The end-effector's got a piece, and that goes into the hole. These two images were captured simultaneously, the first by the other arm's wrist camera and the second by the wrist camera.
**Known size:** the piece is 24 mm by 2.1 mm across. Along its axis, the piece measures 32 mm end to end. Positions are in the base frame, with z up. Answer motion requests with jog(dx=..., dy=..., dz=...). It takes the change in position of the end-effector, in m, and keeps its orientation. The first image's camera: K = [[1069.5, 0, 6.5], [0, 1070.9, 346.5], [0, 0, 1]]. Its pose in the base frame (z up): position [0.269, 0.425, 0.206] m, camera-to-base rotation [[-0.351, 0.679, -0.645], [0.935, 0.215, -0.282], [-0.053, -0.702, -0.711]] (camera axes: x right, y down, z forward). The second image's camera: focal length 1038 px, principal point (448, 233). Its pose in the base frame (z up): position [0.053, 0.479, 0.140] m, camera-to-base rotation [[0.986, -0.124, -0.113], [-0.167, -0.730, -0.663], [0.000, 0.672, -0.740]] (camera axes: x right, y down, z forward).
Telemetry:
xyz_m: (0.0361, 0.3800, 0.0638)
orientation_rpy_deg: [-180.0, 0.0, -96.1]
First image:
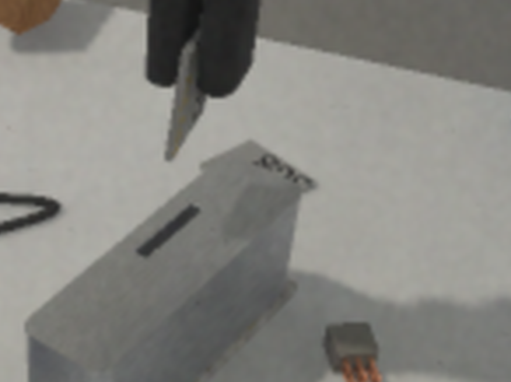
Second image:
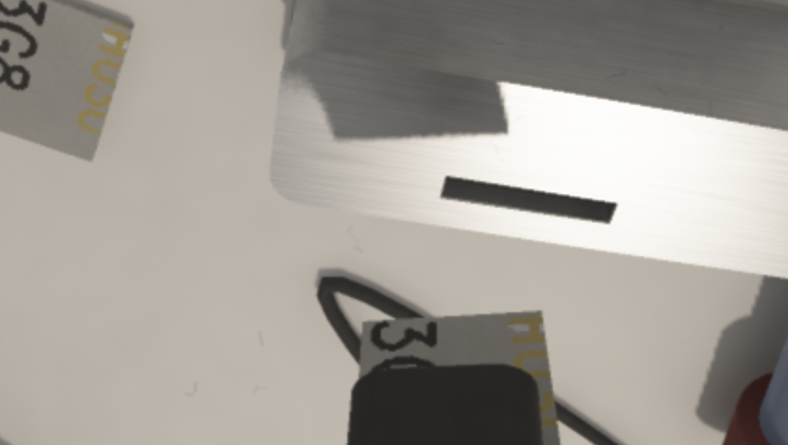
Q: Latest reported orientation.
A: [-180.0, 0.0, -96.1]
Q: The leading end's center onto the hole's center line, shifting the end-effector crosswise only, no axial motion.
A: jog(dx=0.0117, dy=0.0005, dz=0.0000)
